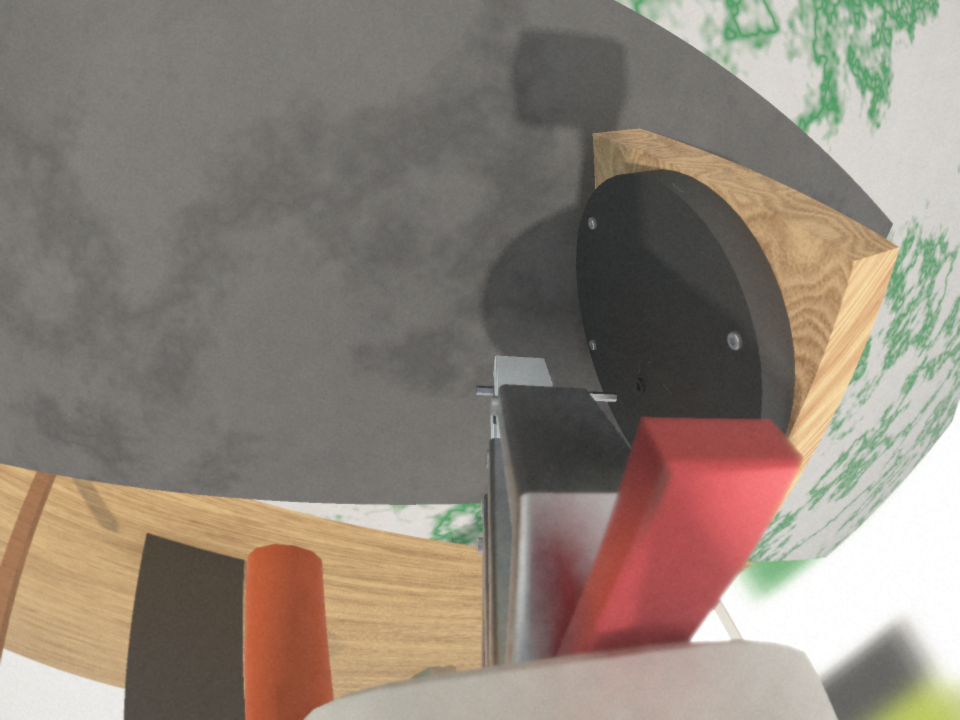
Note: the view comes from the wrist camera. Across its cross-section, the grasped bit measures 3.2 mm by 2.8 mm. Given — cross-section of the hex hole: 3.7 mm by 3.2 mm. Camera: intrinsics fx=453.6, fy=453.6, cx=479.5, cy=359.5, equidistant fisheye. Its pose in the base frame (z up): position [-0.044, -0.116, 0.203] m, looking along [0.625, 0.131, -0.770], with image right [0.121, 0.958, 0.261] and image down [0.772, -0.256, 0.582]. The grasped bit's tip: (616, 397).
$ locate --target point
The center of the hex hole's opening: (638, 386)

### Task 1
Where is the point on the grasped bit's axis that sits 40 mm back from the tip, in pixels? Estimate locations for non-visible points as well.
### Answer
(504, 391)

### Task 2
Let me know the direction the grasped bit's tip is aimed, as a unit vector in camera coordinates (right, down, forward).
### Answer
[1.00, 0.06, 0.03]

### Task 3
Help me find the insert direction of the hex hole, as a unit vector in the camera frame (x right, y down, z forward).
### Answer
[0.95, -0.27, 0.12]

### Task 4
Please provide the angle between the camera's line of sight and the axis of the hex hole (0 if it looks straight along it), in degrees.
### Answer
65.1°

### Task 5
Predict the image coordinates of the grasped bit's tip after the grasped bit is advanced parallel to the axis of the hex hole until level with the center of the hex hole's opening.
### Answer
(636, 390)

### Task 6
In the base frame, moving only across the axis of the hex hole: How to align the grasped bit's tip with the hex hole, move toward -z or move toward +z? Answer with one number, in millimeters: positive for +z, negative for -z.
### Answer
0.7

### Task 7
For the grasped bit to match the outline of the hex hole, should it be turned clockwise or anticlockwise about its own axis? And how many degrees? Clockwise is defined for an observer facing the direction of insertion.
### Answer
Can't tell exactly from this view: probably between 48.0° clockwise and 3.0° anticlockwise. A closer look or another angle would help.

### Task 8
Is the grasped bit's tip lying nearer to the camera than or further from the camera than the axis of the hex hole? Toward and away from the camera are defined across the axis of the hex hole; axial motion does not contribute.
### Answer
Further

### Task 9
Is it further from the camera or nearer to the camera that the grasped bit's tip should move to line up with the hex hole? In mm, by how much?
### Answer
Nearer, 2.1 mm

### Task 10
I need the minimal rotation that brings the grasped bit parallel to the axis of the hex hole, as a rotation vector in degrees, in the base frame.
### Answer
[-16, 0, 12]

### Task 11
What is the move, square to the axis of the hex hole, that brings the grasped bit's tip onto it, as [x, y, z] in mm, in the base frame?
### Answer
[-2.2, 0.0, 0.7]

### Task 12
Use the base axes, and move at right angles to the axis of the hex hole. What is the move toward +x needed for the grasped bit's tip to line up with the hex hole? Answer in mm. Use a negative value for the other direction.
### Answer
-2.2

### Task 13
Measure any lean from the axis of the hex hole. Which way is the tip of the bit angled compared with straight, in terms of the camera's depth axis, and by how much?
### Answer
Toward the camera, 1.6°

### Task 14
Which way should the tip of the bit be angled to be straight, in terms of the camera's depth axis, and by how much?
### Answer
Away from the camera, 1.6°

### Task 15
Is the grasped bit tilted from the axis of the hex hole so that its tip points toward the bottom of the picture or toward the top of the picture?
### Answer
Down

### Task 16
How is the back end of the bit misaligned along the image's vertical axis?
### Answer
Tilted up
